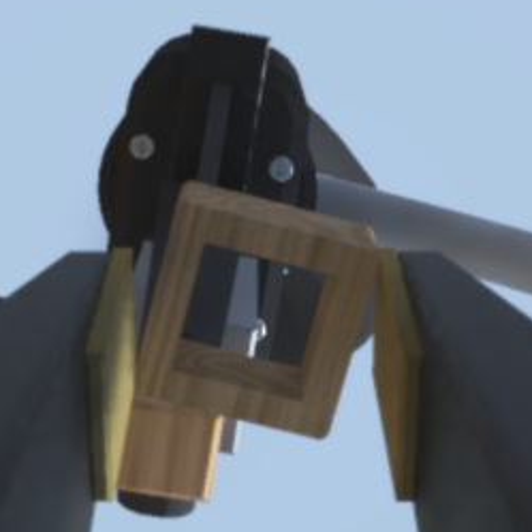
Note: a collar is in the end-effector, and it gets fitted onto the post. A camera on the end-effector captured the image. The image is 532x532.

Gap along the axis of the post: 8 mm
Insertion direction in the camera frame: [0.00, -0.27, 0.96]
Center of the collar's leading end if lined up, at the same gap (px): (164, 478)
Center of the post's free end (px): (168, 453)
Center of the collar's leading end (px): (255, 294)
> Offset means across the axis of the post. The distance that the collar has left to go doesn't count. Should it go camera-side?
No.
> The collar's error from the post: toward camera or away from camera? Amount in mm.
Toward camera, 23 mm.
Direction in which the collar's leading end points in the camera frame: [0.01, -0.29, 0.96]
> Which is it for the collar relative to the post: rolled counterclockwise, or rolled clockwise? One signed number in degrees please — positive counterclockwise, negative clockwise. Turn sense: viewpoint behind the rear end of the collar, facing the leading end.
-5
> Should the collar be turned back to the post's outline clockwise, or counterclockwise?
counterclockwise
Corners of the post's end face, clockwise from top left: (132, 408), (216, 421), (203, 498), (121, 485)
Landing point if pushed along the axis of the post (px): (255, 277)
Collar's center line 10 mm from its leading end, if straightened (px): (255, 318)
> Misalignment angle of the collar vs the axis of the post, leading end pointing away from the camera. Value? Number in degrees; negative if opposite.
-1
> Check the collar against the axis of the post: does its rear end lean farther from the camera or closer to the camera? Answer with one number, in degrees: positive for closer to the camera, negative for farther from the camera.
-1
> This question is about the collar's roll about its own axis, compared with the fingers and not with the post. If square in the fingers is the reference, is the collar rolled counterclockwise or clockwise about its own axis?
Clockwise
